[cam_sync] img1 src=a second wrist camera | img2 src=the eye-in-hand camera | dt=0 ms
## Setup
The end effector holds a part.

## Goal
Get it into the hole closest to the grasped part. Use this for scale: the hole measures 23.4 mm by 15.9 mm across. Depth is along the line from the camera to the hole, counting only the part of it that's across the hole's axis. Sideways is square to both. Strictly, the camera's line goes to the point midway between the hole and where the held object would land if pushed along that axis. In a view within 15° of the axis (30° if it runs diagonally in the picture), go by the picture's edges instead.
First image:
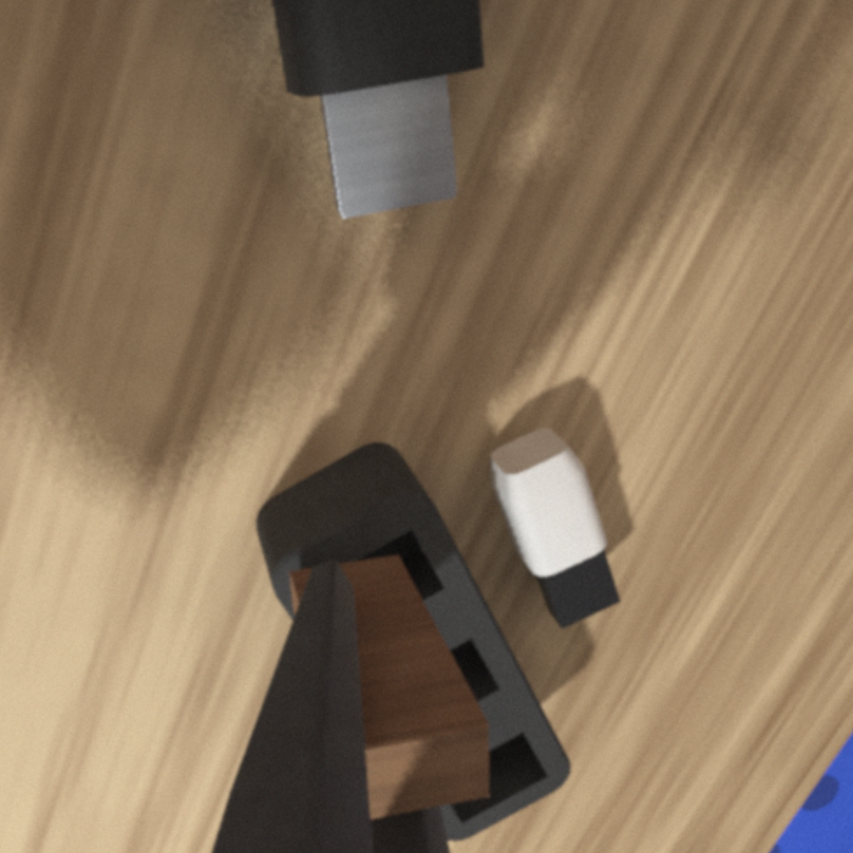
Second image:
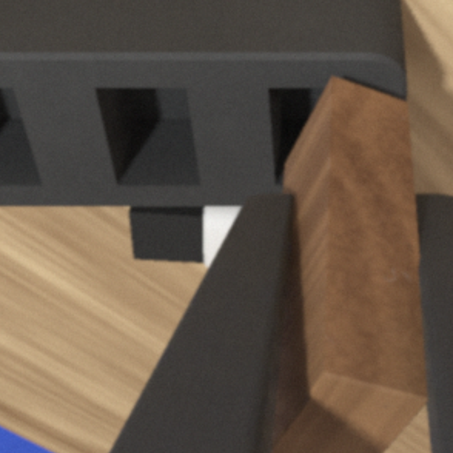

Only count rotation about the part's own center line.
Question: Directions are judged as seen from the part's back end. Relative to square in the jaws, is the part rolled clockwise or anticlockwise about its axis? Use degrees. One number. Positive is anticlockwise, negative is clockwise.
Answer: -24

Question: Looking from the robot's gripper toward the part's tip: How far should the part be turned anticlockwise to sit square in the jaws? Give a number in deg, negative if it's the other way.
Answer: 24

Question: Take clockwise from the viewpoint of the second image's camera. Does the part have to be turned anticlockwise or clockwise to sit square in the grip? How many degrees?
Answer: Anticlockwise, 24°

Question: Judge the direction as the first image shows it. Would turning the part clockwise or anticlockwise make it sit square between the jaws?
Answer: Anticlockwise
